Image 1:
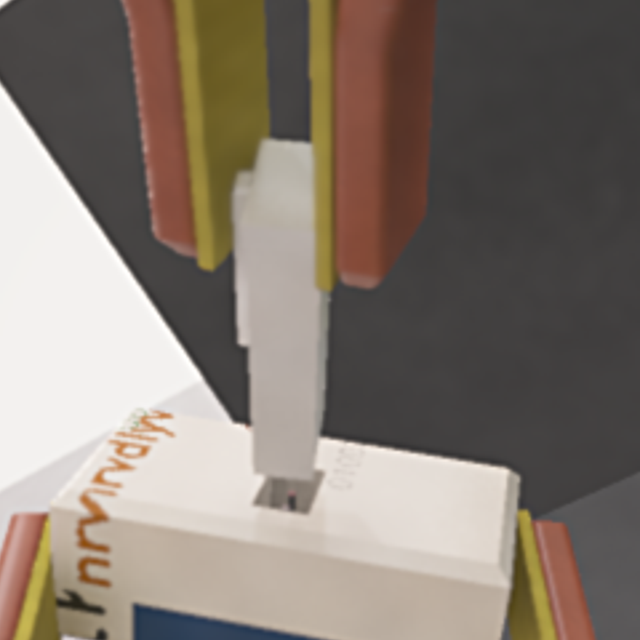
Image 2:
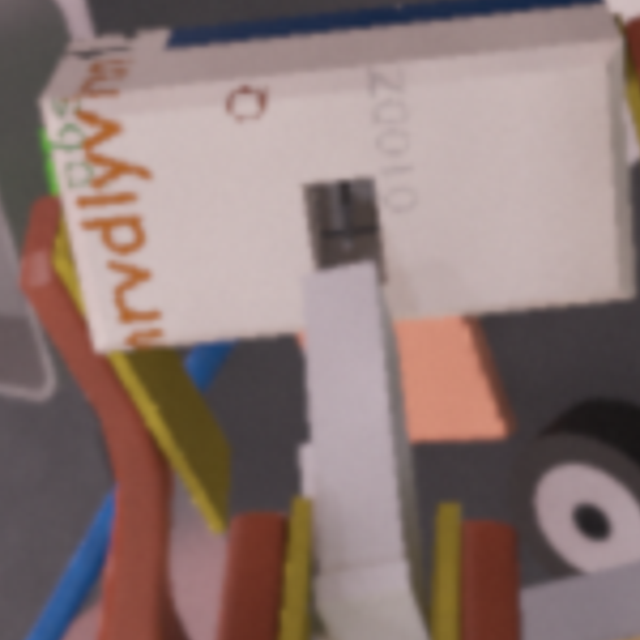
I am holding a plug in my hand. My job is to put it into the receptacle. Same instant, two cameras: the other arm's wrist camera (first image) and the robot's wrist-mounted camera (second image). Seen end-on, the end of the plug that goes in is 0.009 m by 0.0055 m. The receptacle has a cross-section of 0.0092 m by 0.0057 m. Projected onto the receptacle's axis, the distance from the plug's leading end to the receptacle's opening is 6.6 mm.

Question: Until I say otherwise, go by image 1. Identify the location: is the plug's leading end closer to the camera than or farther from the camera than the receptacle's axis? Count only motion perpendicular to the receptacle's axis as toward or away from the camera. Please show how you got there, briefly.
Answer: Image 1: tip at (289, 442), receptacle at (290, 487)
Image 2: tip at (350, 305), receptacle at (345, 234)
Let g be the gap along the axis, d the offset away from image 1's camera, and s the offset to the right in image 1
s ≈ -0.4 mm
In image 1 it looks 4.2 mm out along the axis: 0.86 g + 0.5 d = 4.2
In image 2 it looks 5.3 mm out along the axis: 0.39 g - 0.86 d - 0.32 s = 5.3
Solving: g = 6.6 mm, d = -3.0 mm
=> Closer
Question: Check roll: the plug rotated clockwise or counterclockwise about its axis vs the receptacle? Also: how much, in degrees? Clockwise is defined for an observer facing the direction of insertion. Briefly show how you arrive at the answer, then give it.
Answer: Across its tip, its midline runs from (260, 439) to (318, 445)
Matched to the receptacle, that would run from (260, 437) to (317, 447)
So it's rolled about 6° counterclockwise
=> Counterclockwise, 6°
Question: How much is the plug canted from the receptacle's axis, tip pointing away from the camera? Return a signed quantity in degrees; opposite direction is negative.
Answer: 22
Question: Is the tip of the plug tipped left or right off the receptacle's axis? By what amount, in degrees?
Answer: Right, 2°
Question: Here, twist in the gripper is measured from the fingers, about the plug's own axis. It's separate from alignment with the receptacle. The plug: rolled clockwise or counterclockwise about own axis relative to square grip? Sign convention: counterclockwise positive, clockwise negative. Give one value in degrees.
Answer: 14
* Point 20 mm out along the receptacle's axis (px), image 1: (304, 297)
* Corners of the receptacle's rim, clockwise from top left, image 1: (273, 461), (327, 470), (308, 515), (250, 505)
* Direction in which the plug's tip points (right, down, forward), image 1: [-0.04, 0.65, 0.76]
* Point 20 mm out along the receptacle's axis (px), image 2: (340, 351)
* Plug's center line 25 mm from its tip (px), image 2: (374, 580)
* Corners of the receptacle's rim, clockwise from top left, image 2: (301, 183), (374, 176), (388, 284), (317, 291)
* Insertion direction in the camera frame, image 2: [-0.03, -0.48, 0.88]
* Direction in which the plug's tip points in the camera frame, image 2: [-0.10, -0.77, 0.64]
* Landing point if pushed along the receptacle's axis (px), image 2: (352, 269)
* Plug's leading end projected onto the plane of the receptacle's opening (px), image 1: (284, 502)
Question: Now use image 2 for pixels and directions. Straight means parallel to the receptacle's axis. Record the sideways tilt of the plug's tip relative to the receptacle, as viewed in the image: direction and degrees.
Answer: Left, 5°
